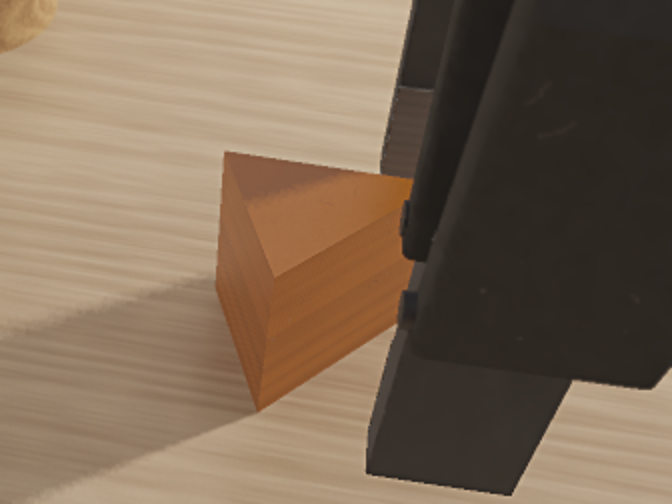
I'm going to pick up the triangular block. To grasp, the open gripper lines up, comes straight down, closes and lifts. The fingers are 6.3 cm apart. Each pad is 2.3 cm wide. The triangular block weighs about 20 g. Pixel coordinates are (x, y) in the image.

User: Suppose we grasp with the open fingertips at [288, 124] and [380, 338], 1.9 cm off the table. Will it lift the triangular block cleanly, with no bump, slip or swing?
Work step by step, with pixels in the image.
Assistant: Way in: clear.
The fingers overlap it by 1.8 cm from their tips.
Width at the pads: 2.1 cm
Once gripped, the pads press on it about 25° from head-on.
Weight: about 20 g
Center of mass: [302, 274], 0.9 cm horizontally from the middle of where it's gripped
The pads can hold that.
Answer: Yes
